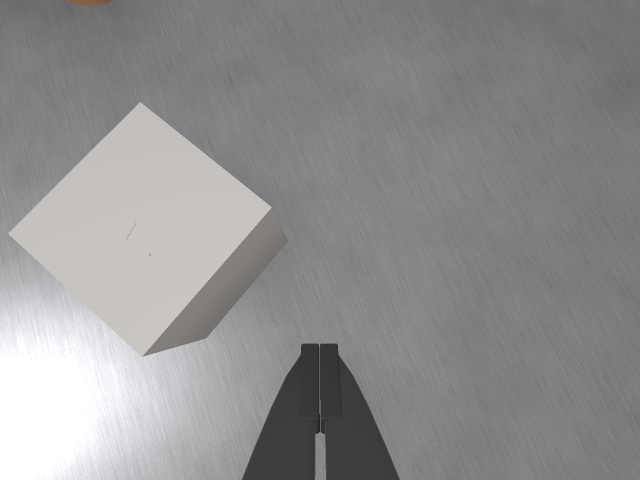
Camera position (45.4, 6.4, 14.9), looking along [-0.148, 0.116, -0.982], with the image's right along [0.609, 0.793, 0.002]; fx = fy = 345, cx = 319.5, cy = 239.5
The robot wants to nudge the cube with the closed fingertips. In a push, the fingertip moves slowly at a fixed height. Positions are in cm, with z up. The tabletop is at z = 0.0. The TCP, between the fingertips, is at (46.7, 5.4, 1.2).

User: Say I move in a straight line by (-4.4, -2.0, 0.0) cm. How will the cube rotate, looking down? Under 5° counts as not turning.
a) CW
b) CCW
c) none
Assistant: a
